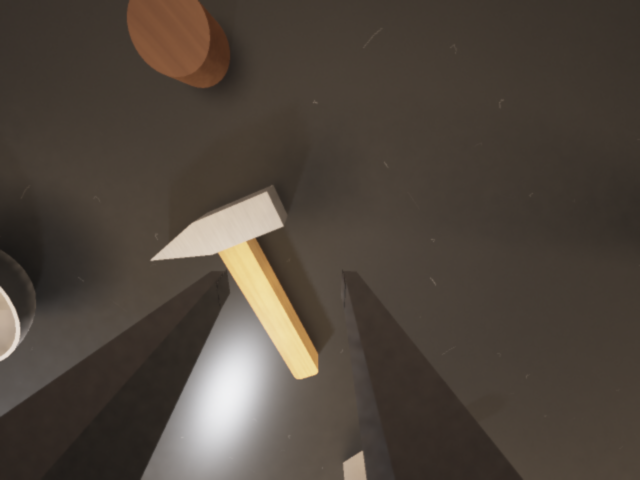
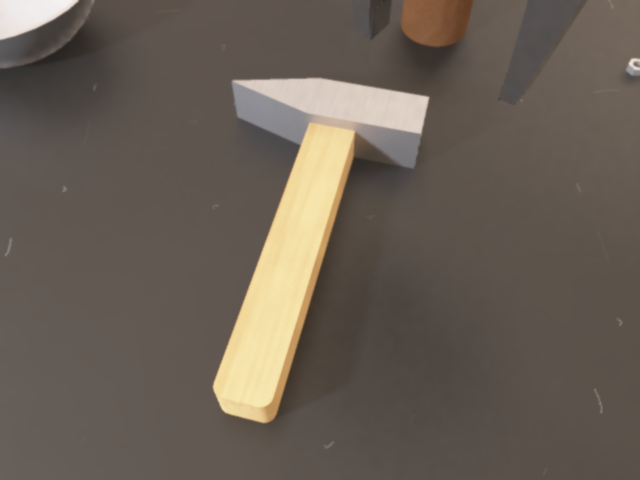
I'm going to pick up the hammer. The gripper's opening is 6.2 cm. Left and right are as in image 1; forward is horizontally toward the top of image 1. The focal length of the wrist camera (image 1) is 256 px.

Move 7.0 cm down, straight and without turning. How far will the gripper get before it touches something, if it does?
About 6.0 cm

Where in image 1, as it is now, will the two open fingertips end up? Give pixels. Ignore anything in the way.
(256, 235) and (333, 236)
